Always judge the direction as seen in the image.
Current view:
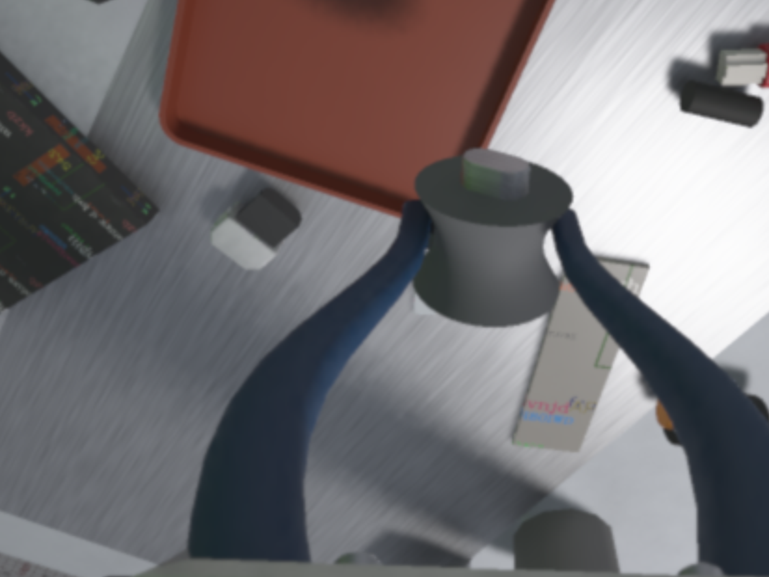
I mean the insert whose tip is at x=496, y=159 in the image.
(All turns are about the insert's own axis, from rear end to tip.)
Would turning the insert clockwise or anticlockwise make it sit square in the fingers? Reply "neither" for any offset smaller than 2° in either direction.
anticlockwise
